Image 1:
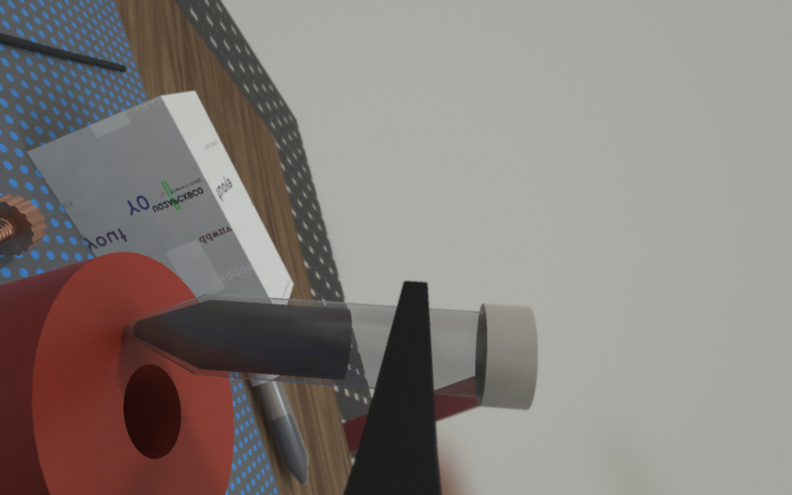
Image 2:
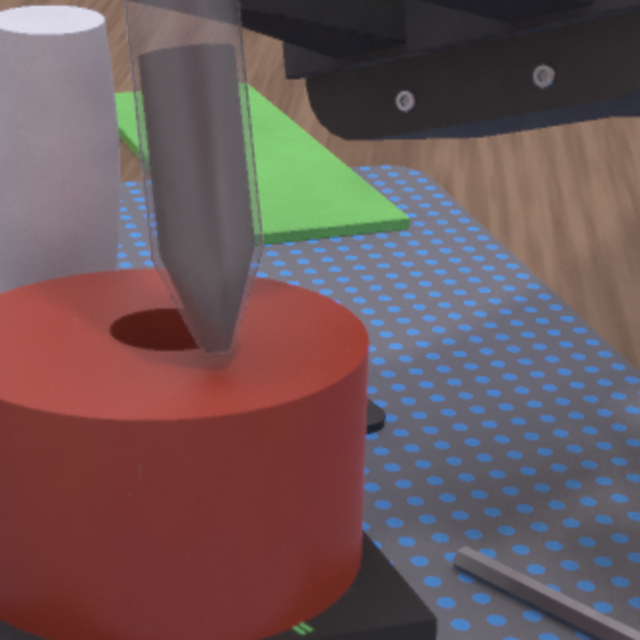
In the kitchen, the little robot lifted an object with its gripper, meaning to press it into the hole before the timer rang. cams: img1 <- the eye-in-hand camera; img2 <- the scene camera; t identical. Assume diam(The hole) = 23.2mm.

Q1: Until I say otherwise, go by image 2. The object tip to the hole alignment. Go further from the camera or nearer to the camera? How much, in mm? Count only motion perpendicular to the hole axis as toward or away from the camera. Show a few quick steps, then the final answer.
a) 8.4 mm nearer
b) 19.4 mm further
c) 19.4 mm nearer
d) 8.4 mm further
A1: Image 2: tip at (218,355), hole at (171,328)
Image 1: tip at (135,328), hole at (154,410)
Let g be the gap along the axis, d the offset away from image 2's camera, and s the offset to the right in image 2
s ≈ 8.4 mm
In image 2 it looks -4.8 mm out along the axis: 0.94 g + 0.35 d - 0.01 s = -4.8
In image 1 it looks -20.2 mm across the axis (down is positive): 0.99 d - 0.12 s = -20.2
Solving: g = 2.2 mm, d = -19.4 mm
So: b
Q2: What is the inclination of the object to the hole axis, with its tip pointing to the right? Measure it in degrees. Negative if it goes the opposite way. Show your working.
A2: Tip at (218,355)
50 mm back along its center line: (188,67)
If it were straight, that would be at (218,68)
The difference has a component of 29.8 px to the left
At about 5.99 px/mm, that's 29.8 / 5.99 = 5.0 mm
Its back end leans asin(5.0 / 50) = 6° that way, so its tip points to the right
So: 6
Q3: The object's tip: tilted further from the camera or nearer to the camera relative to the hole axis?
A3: nearer
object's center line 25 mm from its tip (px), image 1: (233,335)
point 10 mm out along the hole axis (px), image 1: (191,400)
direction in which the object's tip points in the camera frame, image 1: [-1.00, -0.06, 0.07]
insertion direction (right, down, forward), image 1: [-0.96, 0.27, 0.07]
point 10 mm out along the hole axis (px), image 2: (170,277)
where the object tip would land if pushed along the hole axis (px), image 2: (218,367)
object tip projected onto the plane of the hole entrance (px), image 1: (127,331)
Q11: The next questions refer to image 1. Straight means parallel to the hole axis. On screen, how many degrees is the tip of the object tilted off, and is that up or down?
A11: 19°, up
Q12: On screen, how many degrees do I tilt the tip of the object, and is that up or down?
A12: 19°, down
